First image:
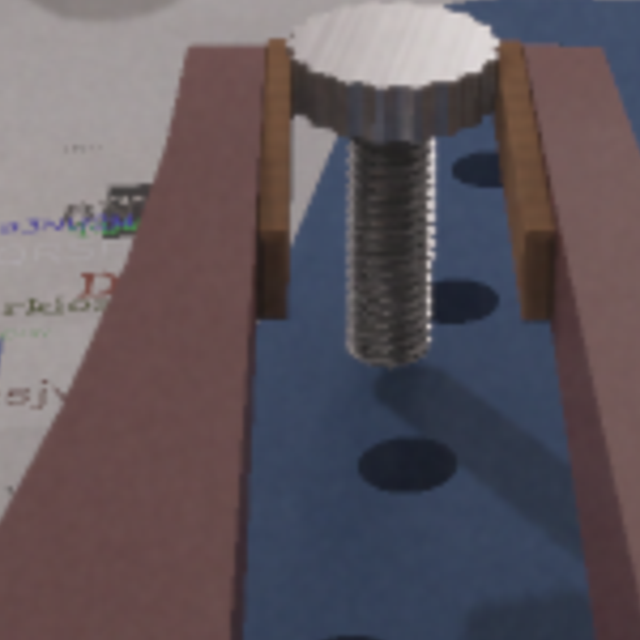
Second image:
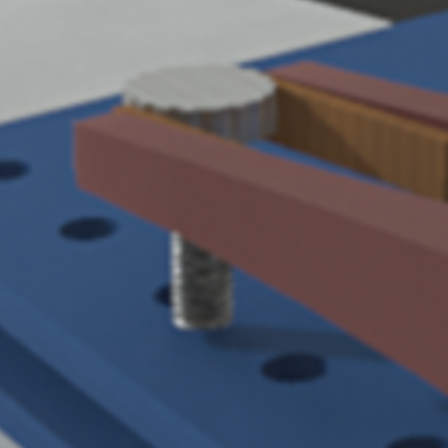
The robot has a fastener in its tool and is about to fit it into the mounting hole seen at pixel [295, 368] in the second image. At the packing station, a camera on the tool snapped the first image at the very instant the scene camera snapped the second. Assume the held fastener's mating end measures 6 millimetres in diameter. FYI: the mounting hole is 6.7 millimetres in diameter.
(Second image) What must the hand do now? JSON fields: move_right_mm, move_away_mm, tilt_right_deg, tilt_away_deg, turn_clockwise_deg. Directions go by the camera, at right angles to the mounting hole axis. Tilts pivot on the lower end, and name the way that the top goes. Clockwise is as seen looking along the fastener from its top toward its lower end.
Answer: {"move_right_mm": 8.6, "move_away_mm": -9.0, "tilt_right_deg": -3, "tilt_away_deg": -2, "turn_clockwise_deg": 0}
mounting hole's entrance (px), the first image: (407, 464)
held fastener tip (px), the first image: (388, 348)
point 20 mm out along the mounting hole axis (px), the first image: (393, 194)
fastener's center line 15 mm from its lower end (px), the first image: (391, 156)
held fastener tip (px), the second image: (203, 320)
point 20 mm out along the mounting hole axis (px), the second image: (285, 169)
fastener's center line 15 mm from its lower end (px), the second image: (201, 173)
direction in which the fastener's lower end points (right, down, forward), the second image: [0.03, 0.90, 0.44]
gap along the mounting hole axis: 1.5 mm
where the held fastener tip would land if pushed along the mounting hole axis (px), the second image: (204, 334)
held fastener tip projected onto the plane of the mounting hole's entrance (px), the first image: (389, 367)
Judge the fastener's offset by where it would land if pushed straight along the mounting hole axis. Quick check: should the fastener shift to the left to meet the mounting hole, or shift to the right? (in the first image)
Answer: It should shift to the right.
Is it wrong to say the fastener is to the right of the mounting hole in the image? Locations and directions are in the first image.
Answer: Yes
